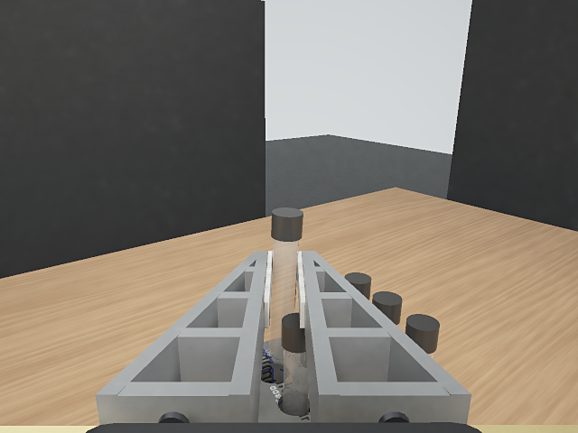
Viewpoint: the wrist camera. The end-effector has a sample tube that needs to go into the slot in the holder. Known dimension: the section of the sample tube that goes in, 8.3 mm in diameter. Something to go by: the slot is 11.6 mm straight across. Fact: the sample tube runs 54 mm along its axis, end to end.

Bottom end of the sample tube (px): [280, 357]
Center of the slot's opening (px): [273, 371]
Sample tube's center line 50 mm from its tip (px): [287, 223]
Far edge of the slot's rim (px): [273, 362]
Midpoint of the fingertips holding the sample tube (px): [284, 262]
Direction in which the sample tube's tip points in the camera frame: [-0.05, 0.95, 0.32]
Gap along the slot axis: 0.68 cm
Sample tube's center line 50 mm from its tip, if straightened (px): [282, 223]
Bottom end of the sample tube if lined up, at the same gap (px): [273, 355]
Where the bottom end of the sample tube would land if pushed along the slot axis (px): [280, 374]
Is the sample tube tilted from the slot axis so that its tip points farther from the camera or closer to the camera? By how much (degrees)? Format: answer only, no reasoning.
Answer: 0°
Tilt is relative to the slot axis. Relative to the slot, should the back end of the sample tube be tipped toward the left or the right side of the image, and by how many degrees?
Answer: Toward the left side, 2 degrees
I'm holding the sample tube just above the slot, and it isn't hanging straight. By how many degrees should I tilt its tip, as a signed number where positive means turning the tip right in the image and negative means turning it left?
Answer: 2°
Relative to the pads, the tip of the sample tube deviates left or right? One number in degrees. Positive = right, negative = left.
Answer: -2
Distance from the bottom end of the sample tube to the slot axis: 0.27 cm
